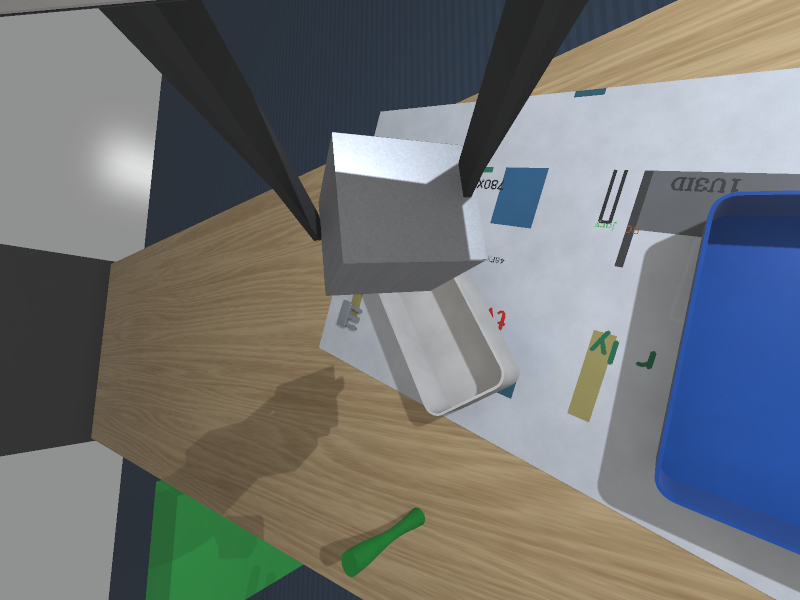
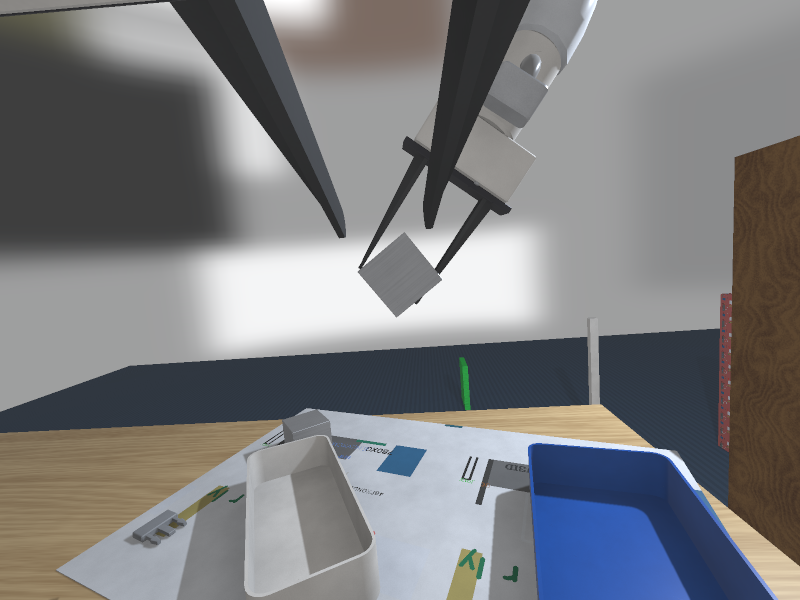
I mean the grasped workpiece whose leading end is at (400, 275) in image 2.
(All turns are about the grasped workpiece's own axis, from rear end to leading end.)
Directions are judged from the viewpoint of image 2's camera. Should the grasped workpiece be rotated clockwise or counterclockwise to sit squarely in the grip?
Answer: Counterclockwise
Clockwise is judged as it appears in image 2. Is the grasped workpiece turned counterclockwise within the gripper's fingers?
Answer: No
